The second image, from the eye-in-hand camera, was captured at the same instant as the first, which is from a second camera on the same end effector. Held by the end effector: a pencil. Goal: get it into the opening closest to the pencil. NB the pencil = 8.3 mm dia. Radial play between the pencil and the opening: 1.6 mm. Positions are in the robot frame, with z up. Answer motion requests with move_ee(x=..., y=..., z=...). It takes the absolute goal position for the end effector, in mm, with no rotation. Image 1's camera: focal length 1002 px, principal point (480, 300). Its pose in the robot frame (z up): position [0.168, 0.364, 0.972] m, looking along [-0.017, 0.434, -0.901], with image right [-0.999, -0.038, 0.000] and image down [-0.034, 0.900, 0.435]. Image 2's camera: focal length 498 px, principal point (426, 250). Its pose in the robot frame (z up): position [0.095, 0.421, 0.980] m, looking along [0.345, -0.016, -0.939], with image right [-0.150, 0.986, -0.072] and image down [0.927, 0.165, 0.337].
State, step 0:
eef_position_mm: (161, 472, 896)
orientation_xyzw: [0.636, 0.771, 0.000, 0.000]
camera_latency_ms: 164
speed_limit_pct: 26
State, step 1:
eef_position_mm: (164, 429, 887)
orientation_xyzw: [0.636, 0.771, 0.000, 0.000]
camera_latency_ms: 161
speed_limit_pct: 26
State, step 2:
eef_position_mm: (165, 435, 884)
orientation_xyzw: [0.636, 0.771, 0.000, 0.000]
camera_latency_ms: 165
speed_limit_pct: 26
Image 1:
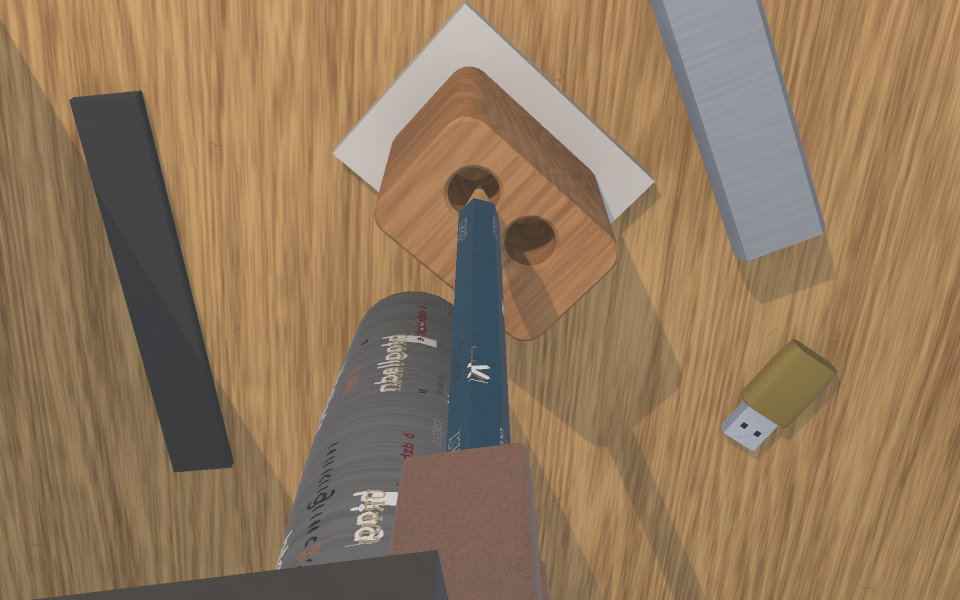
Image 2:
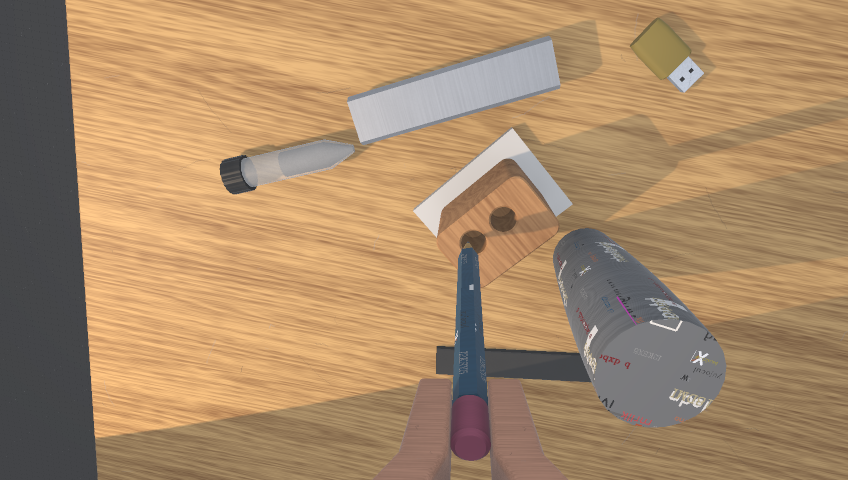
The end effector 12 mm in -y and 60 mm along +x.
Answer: move_ee(x=225, y=423, z=884)
